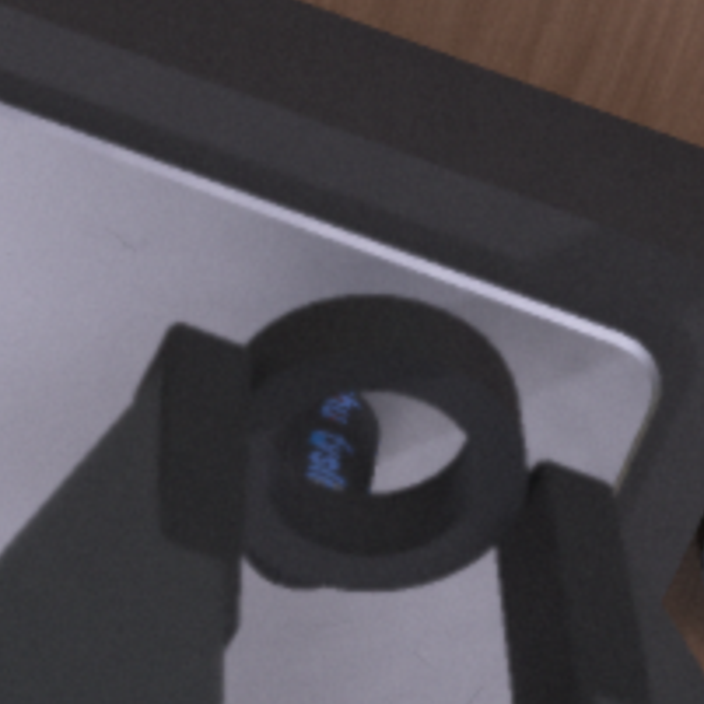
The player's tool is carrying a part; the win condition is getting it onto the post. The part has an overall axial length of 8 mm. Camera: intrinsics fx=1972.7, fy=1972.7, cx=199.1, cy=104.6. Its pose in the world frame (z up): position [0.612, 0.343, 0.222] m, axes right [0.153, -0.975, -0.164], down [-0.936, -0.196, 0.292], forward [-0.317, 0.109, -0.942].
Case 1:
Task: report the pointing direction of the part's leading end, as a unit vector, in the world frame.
[0.21, 0.14, -0.97]
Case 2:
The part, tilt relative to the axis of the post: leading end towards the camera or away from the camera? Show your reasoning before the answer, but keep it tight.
If it were straight, the part would be seen about 26° from end-on
It's seen about 39° from end-on
Its rear end leans 39 - 26 = 13° away from the camera, so its leading end points towards the camera
So: towards
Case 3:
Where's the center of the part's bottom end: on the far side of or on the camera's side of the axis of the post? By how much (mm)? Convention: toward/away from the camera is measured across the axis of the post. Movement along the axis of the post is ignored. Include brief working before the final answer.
Leading end at [367, 414], post at [297, 538]
Gap along the axis ≈ 4.2 mm
Pushed straight on, it lands at [371, 393]
Its miss has a component of 158.3 px towards the camera
Scale that way ≈ 10.06 px/mm
Offset = 158.3 / 10.06 = 15.7 mm
So: camera's side, 15.7 mm
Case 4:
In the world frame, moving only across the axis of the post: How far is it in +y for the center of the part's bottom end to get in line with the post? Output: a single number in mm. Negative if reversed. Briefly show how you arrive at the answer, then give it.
Move right ≈ -3.8 mm, along [-0.01, -1.00, 0.00]
Move away from the camera ≈ 15.7 mm, along [-1.00, 0.01, 0.00]
y: -3.8 × -1.0 + 15.7 × 0.01 = 4.0 mm
So: 4.0
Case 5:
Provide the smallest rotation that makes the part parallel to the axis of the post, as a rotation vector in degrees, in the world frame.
[-8, 12, 0]
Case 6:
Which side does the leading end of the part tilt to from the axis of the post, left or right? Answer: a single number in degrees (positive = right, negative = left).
-8
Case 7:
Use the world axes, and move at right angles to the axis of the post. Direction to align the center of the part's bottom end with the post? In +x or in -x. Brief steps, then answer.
Move right ≈ -3.8 mm, along [-0.01, -1.00, 0.00]
Move away from the camera ≈ 15.7 mm, along [-1.00, 0.01, 0.00]
x: -3.8 × -0.01 + 15.7 × -1.0 = -15.7 mm
So: -x
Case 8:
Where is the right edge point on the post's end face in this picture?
[350, 551]
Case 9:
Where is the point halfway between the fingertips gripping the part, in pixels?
[375, 439]
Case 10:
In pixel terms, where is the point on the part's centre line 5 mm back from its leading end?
[369, 452]
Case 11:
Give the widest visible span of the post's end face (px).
110 px
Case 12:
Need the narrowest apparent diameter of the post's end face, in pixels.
96 px
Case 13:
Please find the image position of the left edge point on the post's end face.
[244, 526]
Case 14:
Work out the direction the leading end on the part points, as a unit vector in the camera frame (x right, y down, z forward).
[0.05, -0.50, 0.86]
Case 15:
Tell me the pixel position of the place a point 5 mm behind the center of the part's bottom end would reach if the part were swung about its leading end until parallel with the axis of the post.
[362, 440]
